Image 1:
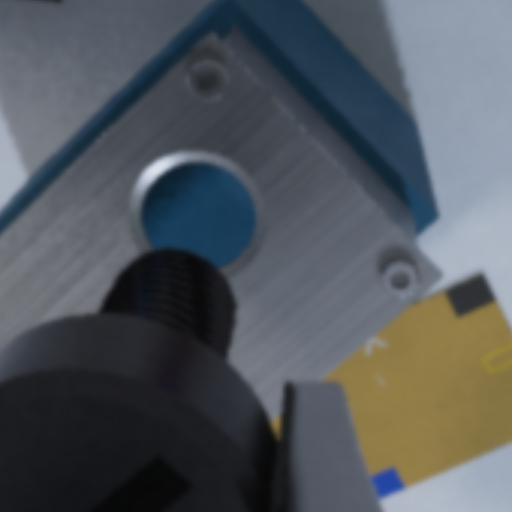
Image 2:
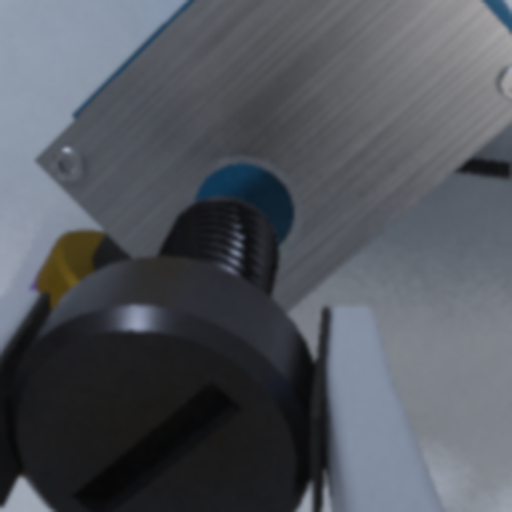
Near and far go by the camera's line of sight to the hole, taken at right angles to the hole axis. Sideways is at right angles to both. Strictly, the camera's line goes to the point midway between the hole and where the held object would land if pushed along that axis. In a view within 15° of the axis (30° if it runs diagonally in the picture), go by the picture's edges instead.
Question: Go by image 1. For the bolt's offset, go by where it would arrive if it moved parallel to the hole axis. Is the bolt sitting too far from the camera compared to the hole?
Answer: Yes
